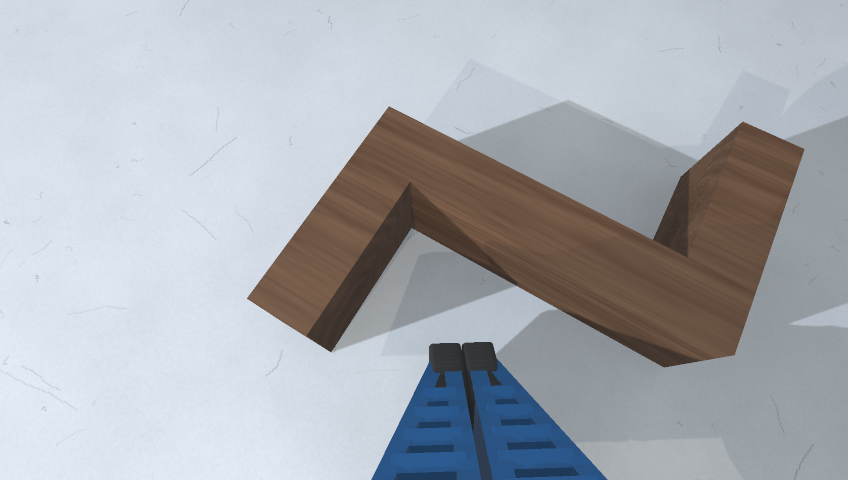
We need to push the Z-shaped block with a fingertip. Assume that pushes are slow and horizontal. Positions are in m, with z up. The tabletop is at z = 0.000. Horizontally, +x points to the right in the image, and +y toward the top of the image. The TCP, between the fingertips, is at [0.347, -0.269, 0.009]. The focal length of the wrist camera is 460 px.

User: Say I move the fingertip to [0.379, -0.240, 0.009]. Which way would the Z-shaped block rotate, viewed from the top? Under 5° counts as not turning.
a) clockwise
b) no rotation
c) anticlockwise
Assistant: c
